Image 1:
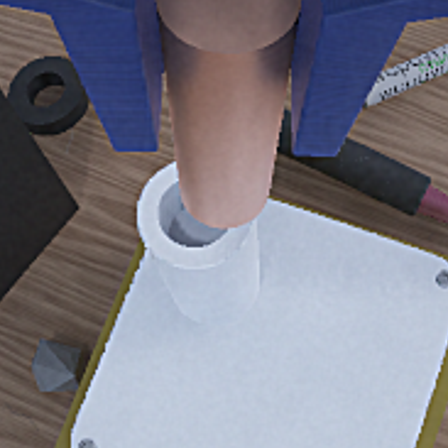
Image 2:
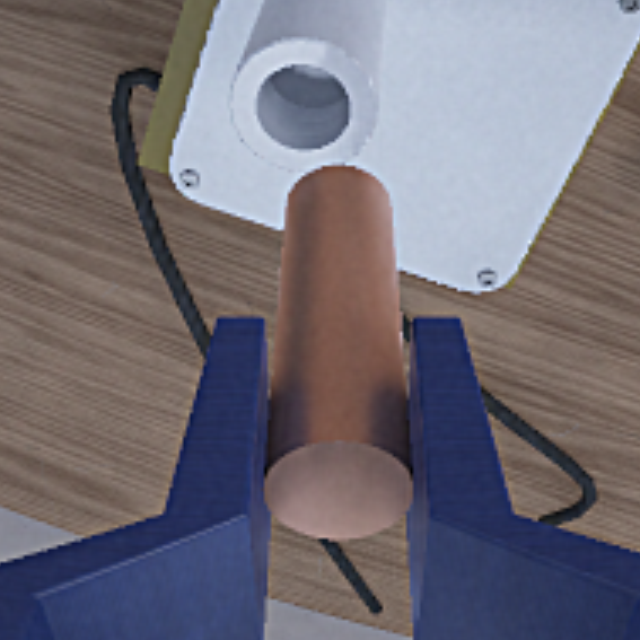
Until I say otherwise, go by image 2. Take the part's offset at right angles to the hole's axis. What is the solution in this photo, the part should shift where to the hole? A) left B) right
A
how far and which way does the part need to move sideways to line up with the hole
7.4 mm left
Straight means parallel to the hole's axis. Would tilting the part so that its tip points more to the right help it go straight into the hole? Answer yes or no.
yes
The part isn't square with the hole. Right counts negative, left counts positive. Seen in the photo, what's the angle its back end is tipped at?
-4°
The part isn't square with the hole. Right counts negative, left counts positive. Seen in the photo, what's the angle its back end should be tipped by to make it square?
4°
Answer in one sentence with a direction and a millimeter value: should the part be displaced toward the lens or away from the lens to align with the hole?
It should be displaced 2.9 mm toward the lens.
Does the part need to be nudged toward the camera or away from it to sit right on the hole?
Toward it
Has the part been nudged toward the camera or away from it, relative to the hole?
Away from it
